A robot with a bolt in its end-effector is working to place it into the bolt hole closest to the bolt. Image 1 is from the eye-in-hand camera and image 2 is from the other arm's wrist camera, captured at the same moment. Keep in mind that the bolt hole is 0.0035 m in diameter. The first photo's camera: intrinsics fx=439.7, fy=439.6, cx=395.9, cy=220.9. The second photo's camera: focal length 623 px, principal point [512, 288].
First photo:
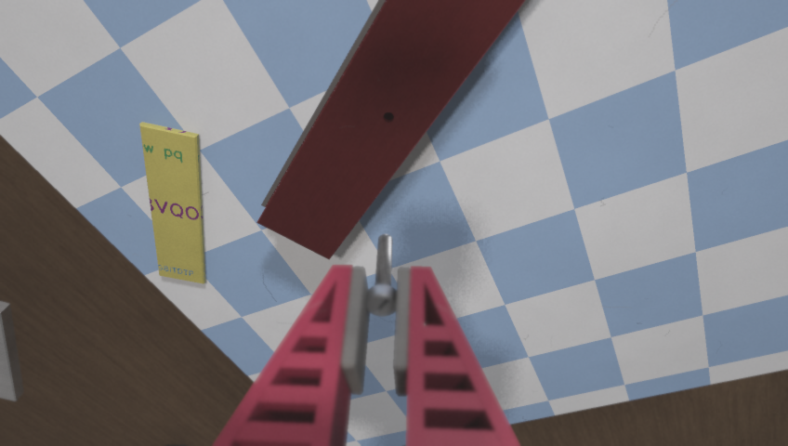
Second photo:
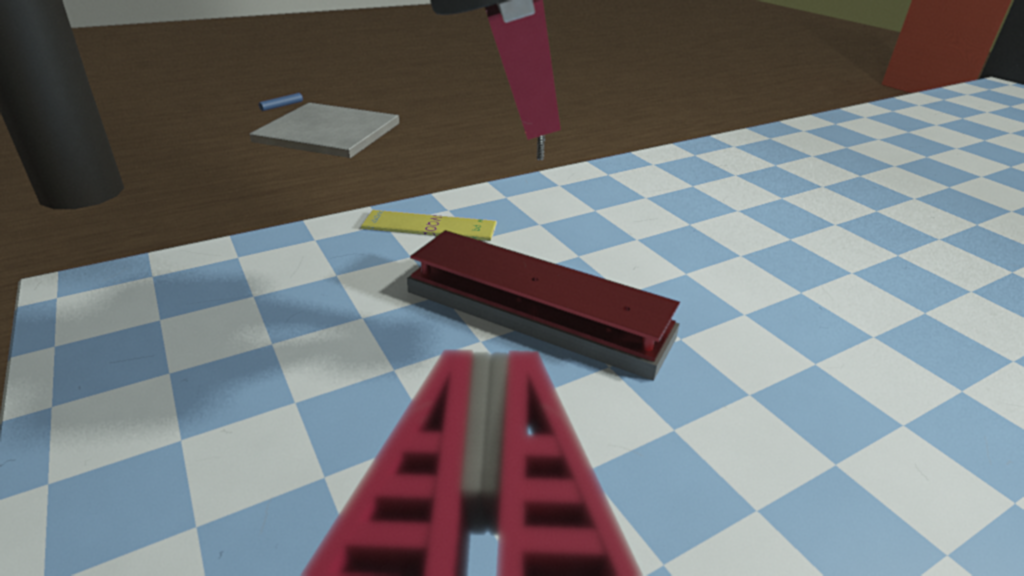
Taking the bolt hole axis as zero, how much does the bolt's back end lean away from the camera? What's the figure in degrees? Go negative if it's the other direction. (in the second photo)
-2

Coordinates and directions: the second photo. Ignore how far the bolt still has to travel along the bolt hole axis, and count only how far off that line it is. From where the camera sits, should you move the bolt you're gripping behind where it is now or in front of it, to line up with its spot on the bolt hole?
Behind
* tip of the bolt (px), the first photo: [385, 239]
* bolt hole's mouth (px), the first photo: [388, 117]
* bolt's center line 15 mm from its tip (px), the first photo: [382, 291]
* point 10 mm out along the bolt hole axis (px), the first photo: [386, 129]
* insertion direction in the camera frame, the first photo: [0.05, -0.57, 0.82]
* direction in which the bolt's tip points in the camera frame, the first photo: [0.01, -0.59, 0.81]
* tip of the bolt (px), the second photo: [540, 158]
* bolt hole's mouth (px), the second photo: [534, 279]
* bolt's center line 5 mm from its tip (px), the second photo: [540, 147]
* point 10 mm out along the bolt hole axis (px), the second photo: [536, 261]
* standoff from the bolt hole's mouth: 62.8 mm
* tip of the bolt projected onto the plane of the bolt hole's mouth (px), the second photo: [532, 283]
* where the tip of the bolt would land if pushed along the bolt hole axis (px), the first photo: [398, 121]

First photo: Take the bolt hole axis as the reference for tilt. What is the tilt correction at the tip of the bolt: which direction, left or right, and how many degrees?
Right, 2°

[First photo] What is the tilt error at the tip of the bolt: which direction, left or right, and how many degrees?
Left, 2°
